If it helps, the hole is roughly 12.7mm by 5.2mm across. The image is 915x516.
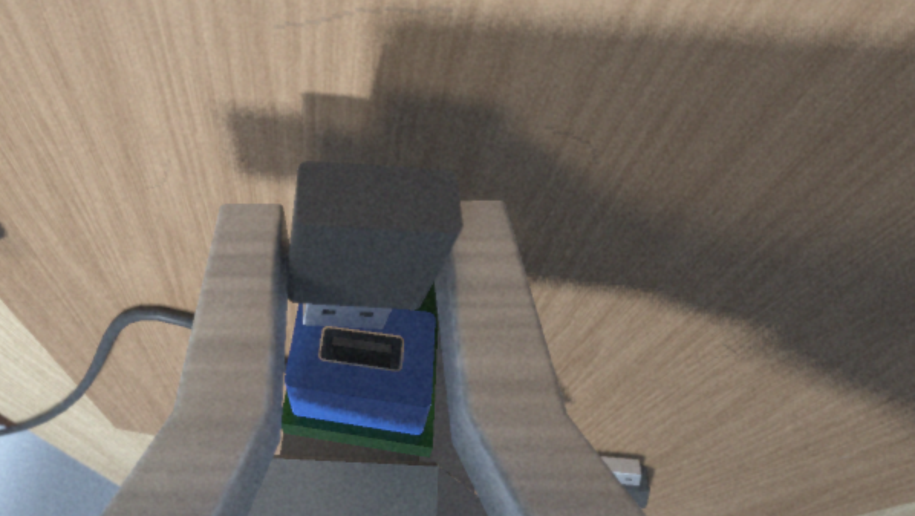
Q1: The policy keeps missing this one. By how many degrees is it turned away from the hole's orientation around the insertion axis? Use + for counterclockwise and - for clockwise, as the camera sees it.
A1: 8.1°
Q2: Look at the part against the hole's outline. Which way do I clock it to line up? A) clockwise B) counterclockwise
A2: A
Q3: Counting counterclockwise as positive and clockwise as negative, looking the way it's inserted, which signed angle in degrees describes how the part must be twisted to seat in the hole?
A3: -8.1°
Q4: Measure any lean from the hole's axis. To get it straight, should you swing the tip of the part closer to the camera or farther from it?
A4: closer
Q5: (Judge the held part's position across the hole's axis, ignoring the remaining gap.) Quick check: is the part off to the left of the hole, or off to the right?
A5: It's off to the left.
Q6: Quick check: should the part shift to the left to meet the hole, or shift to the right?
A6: It should shift to the right.
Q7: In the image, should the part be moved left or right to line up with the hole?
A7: Right
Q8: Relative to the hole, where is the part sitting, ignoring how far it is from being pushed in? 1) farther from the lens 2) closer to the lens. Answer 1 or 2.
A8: 1
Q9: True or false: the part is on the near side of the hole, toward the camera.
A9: False
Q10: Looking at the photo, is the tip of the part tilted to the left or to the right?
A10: To the left.
